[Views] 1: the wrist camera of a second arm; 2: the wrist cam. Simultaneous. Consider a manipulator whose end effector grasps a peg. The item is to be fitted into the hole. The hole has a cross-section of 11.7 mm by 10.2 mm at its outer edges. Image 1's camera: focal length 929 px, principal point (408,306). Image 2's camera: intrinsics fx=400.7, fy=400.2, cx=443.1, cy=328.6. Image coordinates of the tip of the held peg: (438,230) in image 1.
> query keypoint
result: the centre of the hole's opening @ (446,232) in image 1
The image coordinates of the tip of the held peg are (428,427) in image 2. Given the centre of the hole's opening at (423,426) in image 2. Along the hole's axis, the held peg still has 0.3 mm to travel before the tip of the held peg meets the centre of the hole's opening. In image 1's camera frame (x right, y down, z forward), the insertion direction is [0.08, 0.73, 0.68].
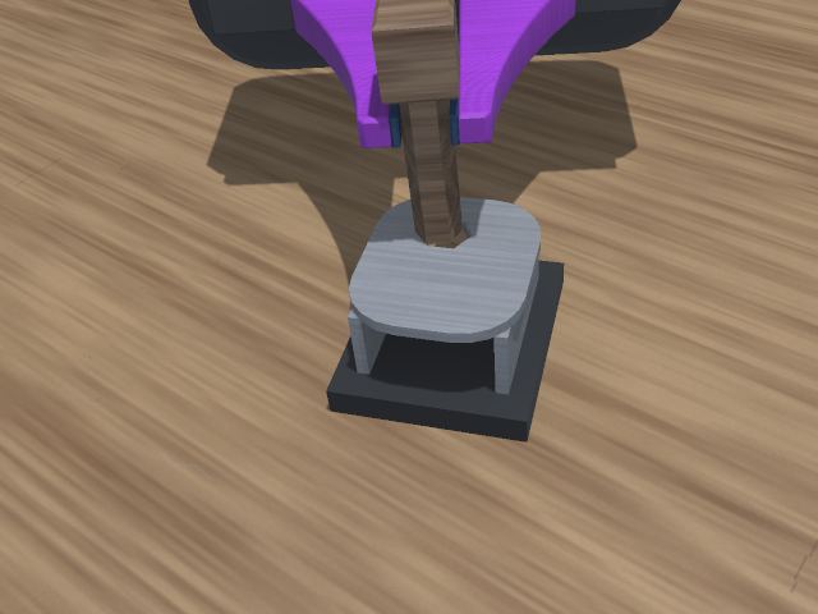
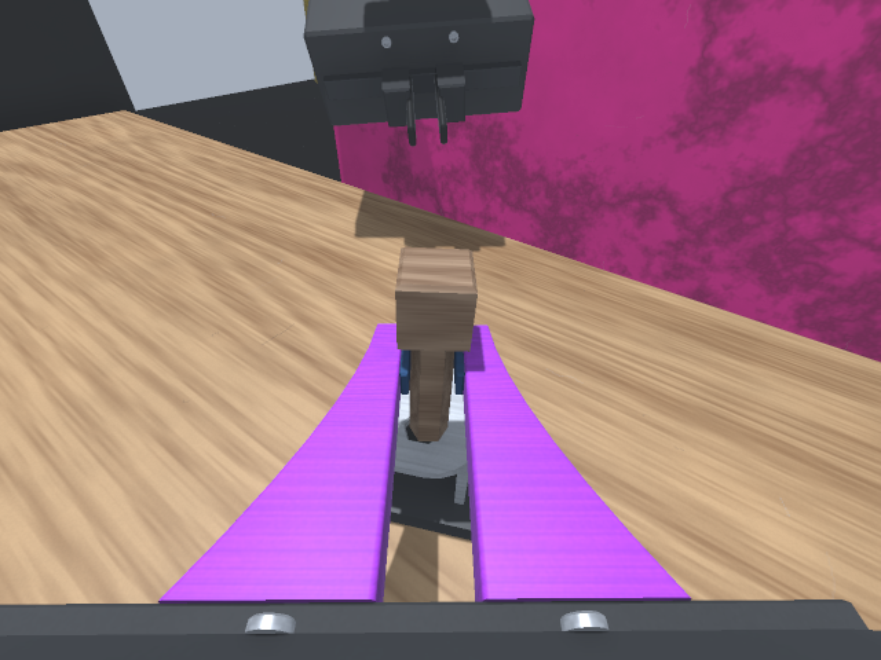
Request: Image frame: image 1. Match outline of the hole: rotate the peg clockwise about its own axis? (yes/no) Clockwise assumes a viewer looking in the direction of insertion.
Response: yes
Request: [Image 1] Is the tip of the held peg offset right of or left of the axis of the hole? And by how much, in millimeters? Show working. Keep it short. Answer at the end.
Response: Leading end at (438,230), hole at (446,232)
Gap along the axis ≈ 0.3 mm
Pushed straight in, it lands at (439,231)
Its miss has a component of 7.1 px left
Scale that way ≈ 4.18 px/mm
Offset = 7.1 / 4.18 = 1.7 mm
Answer: 1.7 mm left
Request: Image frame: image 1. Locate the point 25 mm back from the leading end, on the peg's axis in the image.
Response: (428,141)
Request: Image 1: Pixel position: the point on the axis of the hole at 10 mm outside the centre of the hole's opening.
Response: (443,198)
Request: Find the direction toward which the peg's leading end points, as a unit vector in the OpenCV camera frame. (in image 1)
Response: [0.11, 0.73, 0.67]
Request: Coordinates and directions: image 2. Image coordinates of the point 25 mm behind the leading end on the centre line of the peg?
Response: (431,370)
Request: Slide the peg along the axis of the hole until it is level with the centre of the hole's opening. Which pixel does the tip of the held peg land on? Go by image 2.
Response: (428,427)
